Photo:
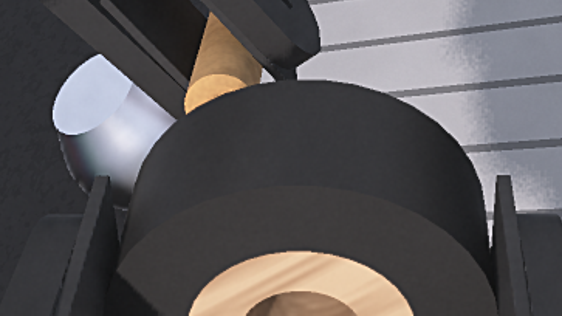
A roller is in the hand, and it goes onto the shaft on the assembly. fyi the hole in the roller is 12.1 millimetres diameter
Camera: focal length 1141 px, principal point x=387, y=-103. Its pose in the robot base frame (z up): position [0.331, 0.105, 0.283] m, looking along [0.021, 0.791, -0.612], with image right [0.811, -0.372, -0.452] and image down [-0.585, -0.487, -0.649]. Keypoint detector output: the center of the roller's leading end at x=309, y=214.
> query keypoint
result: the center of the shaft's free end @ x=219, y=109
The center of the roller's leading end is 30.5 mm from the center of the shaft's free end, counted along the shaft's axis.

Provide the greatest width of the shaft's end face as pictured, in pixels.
55

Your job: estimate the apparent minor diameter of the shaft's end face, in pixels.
48

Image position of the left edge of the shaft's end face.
x=191, y=106

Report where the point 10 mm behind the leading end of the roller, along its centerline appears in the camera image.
x=305, y=284

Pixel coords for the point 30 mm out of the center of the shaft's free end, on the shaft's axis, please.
x=187, y=246

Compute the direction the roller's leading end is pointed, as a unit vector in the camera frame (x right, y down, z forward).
[-0.01, -0.48, 0.88]

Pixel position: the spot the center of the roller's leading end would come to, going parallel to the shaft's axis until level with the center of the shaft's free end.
x=319, y=80

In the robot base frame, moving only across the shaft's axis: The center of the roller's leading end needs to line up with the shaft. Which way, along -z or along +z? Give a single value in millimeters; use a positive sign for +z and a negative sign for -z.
2.8

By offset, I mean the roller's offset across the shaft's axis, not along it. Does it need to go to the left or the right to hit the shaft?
left

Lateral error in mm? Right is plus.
12.9 mm

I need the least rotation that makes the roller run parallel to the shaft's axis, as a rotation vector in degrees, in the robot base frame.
[-7, 3, 5]

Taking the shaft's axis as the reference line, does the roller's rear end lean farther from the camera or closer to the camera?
Farther

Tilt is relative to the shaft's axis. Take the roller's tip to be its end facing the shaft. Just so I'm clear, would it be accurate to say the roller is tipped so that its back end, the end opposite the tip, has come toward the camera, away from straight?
No

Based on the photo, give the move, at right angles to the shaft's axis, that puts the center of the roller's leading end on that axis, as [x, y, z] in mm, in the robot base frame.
[-13.6, 4.0, 2.8]

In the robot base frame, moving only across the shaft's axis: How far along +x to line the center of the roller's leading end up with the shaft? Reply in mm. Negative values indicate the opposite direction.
-13.6

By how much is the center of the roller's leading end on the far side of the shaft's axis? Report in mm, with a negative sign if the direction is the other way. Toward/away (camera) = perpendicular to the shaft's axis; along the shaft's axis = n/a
-6.6

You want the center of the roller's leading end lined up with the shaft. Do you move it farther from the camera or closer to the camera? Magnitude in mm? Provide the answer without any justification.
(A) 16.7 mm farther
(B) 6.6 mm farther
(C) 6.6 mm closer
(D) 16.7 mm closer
B

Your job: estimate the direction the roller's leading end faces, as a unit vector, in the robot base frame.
[0.29, 0.93, -0.22]
